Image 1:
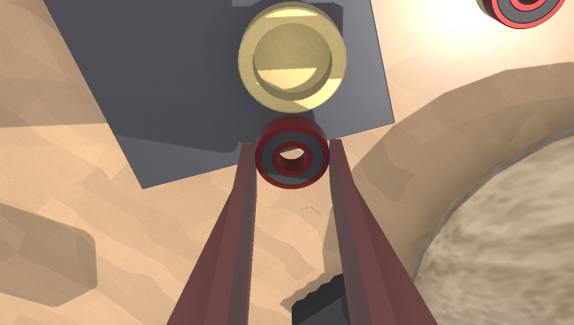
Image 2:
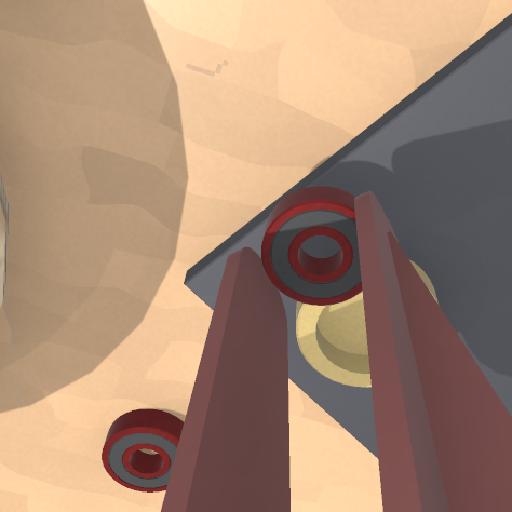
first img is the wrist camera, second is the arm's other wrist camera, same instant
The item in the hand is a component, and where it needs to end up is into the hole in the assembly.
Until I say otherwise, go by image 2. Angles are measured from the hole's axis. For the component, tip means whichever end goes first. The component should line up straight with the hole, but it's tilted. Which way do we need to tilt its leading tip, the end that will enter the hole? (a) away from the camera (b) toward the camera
b
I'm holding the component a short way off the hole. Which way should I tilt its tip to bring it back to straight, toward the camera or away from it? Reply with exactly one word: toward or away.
toward
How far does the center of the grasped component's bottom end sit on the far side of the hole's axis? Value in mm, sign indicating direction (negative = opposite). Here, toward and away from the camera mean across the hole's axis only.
-19.7
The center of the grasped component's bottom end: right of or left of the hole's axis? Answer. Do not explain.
left
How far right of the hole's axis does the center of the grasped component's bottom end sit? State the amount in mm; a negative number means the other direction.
-6.3
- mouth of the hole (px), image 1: [292, 63]
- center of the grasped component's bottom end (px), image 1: [291, 147]
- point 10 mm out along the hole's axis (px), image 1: [293, 78]
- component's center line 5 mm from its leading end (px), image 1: [292, 158]
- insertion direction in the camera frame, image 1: [-0.01, -0.49, 0.87]
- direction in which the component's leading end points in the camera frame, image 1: [-0.03, -0.53, 0.85]
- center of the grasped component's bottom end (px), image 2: [321, 239]
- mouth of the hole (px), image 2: [369, 331]
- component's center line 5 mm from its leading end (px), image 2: [320, 254]
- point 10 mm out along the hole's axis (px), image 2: [374, 368]
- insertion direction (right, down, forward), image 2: [-0.01, -0.49, 0.87]
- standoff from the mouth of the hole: 1.9 mm
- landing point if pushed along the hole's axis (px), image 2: [320, 233]
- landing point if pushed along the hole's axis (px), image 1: [291, 144]
